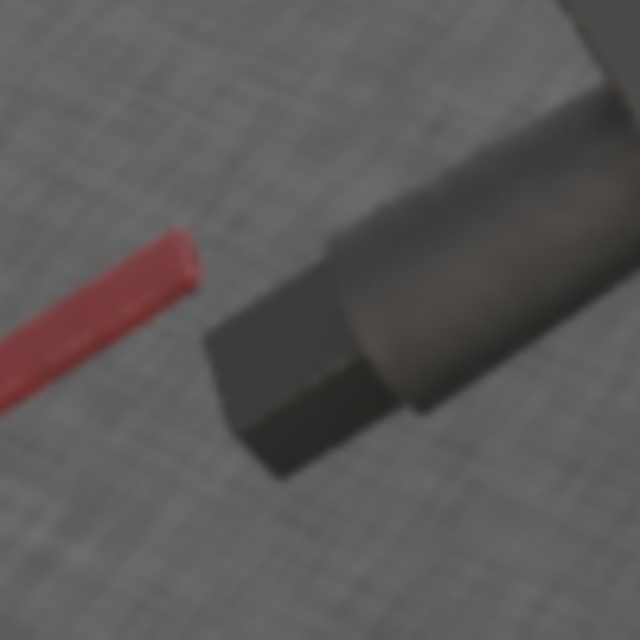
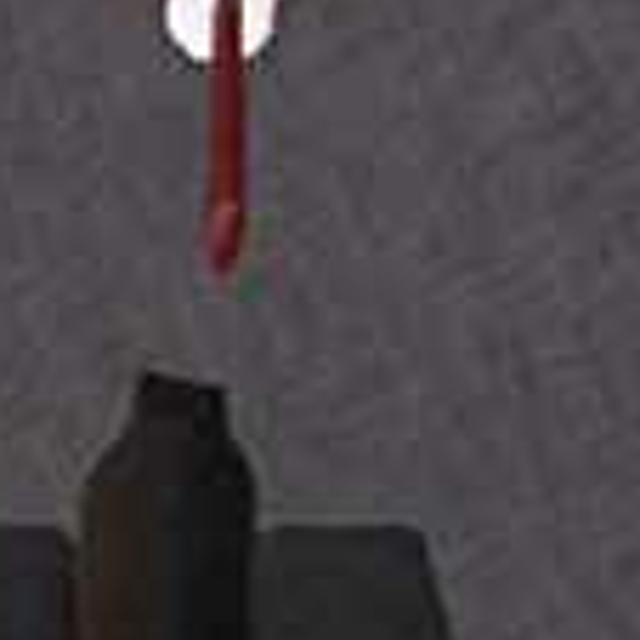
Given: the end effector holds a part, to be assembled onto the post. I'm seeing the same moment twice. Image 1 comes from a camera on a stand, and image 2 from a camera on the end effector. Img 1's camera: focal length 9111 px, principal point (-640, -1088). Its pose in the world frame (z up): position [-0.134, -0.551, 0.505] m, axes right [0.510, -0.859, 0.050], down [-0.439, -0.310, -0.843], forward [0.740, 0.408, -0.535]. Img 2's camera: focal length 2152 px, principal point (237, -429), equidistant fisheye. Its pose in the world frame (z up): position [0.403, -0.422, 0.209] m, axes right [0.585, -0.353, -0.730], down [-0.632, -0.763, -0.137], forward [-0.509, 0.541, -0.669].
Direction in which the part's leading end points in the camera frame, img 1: [-0.80, 0.55, 0.25]
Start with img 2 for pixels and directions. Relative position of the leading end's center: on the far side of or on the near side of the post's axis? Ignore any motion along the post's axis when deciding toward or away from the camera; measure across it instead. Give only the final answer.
Far side
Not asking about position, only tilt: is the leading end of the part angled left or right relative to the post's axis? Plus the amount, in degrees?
1° left
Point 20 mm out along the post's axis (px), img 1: (440, 94)
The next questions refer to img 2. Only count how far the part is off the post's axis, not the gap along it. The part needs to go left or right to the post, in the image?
Right
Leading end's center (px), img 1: (239, 409)
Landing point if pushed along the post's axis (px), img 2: (169, 434)
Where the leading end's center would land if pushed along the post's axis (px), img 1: (237, 410)
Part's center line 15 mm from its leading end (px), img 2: (167, 544)
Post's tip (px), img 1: (193, 253)
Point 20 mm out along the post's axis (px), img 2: (224, 370)
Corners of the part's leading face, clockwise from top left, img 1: (198, 331), (251, 384), (281, 486), (228, 434)
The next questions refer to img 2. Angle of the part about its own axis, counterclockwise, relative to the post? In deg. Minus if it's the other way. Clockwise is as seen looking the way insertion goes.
2
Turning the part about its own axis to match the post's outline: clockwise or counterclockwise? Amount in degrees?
2° clockwise
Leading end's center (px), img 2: (169, 435)
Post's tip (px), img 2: (225, 241)
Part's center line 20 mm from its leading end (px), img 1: (495, 251)
